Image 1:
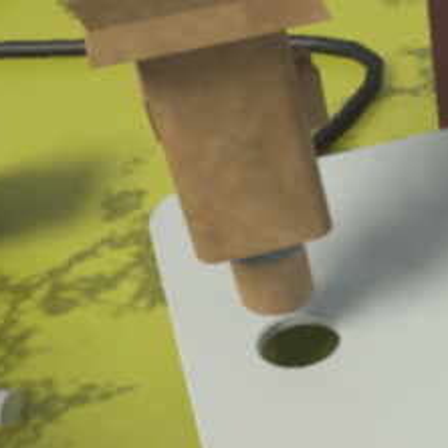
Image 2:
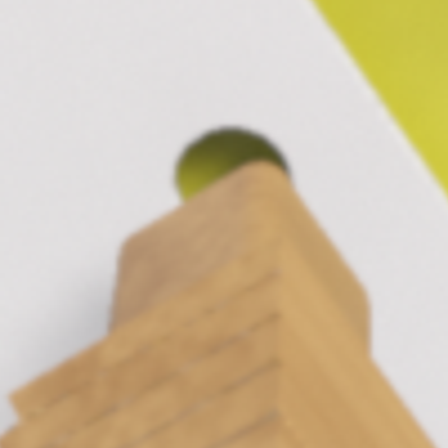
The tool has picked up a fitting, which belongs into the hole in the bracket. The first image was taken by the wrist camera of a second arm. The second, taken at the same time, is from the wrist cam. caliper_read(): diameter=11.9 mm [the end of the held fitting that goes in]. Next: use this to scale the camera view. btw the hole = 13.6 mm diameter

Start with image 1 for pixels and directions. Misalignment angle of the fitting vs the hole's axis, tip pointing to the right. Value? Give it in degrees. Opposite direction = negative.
+0.9
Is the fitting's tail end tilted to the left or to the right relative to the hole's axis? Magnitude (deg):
0.9 degrees left
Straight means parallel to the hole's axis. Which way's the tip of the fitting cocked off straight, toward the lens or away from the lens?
Toward
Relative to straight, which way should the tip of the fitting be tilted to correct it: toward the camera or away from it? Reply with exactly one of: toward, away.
away
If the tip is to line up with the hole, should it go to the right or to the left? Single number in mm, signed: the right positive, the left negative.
+2
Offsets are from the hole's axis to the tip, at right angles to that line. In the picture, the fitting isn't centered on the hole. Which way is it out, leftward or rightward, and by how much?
Leftward, 2 mm
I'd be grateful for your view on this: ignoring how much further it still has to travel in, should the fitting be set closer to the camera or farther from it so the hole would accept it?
closer
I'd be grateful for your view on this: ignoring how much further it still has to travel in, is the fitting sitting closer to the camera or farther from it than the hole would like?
farther
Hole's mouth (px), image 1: [299, 338]
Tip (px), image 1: [278, 294]
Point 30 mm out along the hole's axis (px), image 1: [260, 180]
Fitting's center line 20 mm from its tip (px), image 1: [247, 183]
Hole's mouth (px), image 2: [231, 184]
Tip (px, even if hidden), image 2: [247, 220]
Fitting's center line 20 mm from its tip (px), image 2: [243, 303]
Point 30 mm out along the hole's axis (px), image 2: [213, 298]
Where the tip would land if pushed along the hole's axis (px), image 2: [251, 191]
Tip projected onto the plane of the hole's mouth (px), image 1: [288, 333]
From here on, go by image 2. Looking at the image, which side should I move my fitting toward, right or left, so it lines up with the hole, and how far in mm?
Left, 2 mm
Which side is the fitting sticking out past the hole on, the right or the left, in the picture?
right
